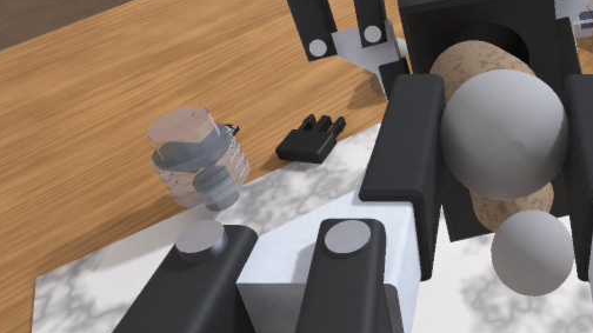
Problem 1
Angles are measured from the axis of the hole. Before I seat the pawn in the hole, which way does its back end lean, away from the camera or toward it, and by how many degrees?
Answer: Toward the camera, by 15.4 degrees.

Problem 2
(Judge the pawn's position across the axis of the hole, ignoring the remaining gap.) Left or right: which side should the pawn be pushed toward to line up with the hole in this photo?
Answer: right
